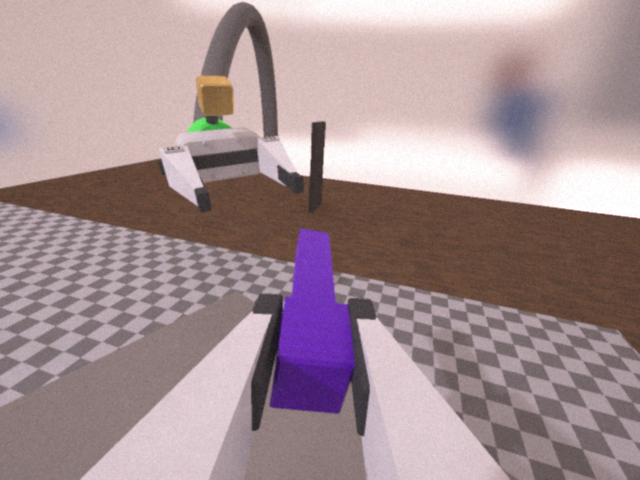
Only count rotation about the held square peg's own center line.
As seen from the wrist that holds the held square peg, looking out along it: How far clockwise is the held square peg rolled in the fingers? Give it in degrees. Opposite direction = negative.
7
